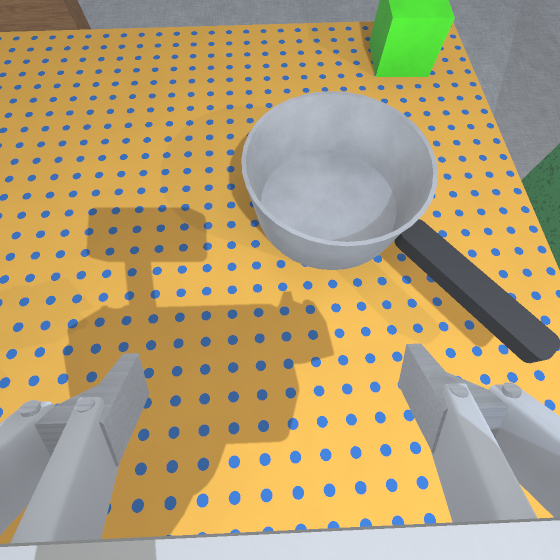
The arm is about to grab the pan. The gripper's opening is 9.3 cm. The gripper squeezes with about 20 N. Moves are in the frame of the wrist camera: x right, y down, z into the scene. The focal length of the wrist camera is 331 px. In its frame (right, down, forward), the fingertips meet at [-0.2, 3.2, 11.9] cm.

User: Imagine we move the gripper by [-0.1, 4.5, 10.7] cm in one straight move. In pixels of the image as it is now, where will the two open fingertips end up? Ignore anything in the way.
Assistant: [206, 394] and [342, 389]

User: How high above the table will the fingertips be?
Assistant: 2.6 cm

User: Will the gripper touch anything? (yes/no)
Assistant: no

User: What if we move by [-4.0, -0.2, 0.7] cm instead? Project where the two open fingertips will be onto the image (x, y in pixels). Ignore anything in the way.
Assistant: [46, 363] and [291, 355]

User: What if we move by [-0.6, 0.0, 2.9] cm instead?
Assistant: [156, 355] and [363, 348]

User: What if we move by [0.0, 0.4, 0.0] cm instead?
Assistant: [144, 385] and [402, 375]

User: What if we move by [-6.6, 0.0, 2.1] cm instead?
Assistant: [8, 360] and [230, 352]

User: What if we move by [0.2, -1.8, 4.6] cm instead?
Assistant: [185, 311] and [371, 305]

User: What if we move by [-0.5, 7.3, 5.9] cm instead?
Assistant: [180, 478] and [352, 470]

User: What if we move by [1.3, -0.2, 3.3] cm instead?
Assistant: [203, 350] and [404, 343]

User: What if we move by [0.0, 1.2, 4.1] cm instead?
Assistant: [179, 376] and [371, 369]
